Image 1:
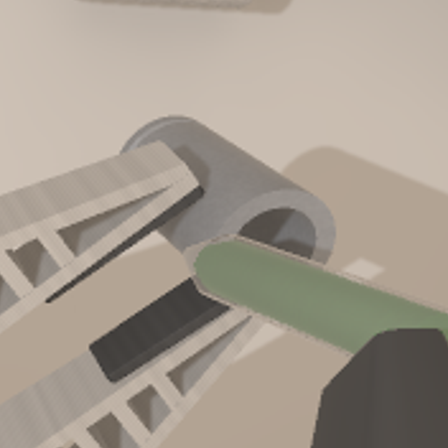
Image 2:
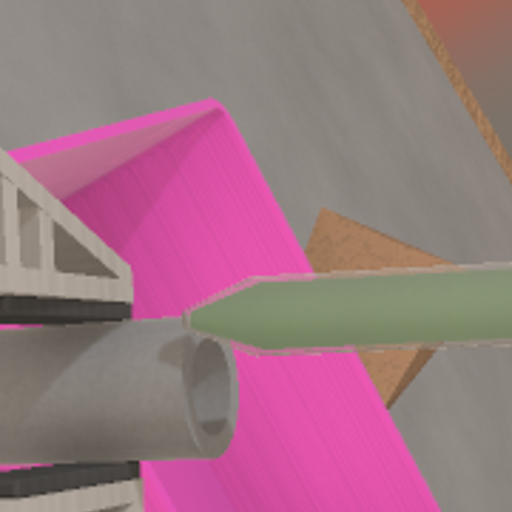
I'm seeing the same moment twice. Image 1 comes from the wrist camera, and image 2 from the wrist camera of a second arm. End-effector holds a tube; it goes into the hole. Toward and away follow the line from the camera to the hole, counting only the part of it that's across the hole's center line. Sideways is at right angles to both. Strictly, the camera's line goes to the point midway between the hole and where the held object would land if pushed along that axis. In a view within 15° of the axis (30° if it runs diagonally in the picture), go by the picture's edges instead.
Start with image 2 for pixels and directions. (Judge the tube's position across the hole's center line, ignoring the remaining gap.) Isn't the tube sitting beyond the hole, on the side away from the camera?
No
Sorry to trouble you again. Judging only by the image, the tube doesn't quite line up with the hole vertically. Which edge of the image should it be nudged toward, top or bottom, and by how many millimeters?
Bottom, 7 mm
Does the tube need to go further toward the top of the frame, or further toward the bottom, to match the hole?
Further toward the bottom
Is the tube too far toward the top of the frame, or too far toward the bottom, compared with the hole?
Too far toward the top
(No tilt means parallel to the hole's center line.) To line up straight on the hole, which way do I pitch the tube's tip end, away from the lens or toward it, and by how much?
Away from the lens, 12°
